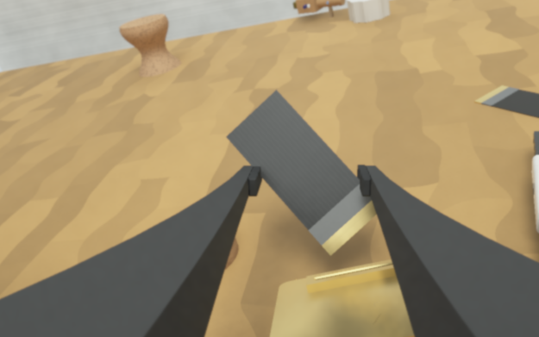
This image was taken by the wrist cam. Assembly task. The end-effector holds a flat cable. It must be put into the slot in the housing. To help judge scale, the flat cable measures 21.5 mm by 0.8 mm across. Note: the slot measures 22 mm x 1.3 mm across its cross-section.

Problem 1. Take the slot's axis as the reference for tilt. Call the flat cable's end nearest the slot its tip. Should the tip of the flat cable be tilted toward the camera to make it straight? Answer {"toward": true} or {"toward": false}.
{"toward": false}
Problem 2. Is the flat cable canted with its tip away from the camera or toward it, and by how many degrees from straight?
Tip toward the camera, 17°
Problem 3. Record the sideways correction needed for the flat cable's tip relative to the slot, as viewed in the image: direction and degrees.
Left, 31°
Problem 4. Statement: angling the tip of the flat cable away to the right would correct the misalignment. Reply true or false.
false
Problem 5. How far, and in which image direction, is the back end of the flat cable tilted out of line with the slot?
31° to the left
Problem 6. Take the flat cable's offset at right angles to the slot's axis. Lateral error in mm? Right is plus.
3 mm
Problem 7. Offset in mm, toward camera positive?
-10 mm
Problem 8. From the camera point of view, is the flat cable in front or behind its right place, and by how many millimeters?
Behind, 10 mm
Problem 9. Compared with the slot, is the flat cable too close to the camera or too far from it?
Too far
